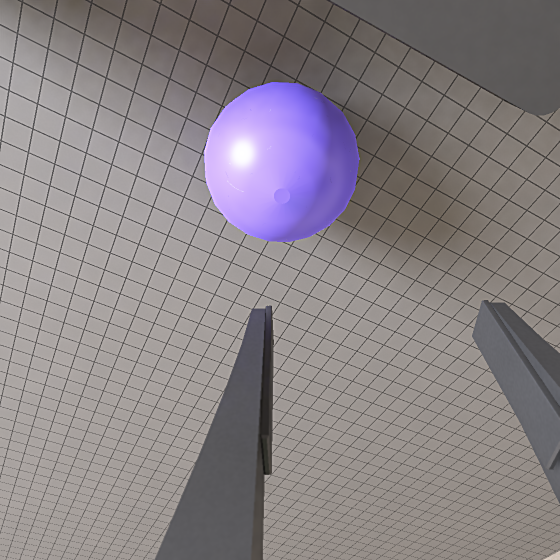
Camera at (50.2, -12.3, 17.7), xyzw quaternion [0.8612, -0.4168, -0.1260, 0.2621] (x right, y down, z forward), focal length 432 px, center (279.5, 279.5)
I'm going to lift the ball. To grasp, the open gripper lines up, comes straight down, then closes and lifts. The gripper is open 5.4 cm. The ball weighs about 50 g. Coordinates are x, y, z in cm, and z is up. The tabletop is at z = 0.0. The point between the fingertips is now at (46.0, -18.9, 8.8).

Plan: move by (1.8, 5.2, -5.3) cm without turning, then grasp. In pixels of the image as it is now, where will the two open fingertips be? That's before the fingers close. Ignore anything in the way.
(180, 97) and (354, 92)

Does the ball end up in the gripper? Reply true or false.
false
